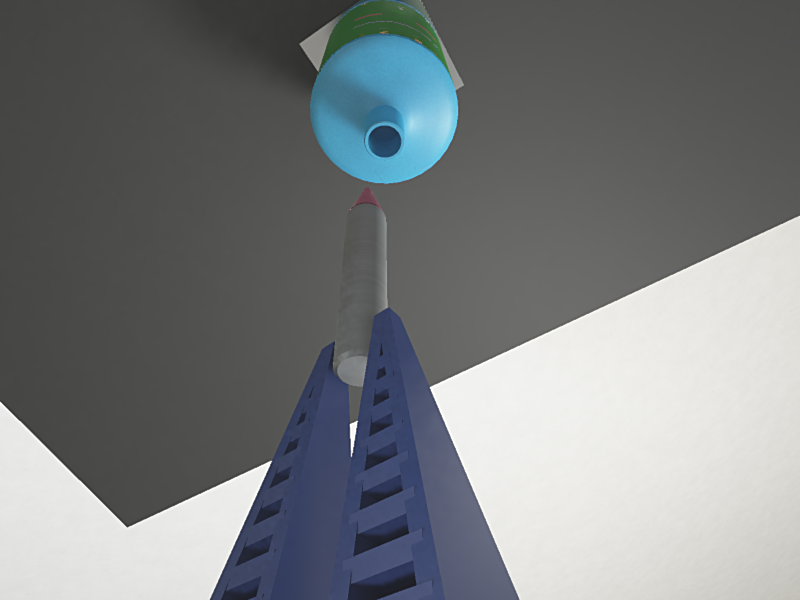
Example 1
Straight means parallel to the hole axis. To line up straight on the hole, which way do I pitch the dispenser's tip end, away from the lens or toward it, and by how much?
Away from the lens, 2°

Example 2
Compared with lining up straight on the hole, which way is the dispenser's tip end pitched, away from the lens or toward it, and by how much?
Toward the lens, 2°

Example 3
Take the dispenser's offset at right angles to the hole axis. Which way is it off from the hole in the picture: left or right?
Left

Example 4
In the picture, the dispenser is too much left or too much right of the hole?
Too much left

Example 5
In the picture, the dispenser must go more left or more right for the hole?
More right
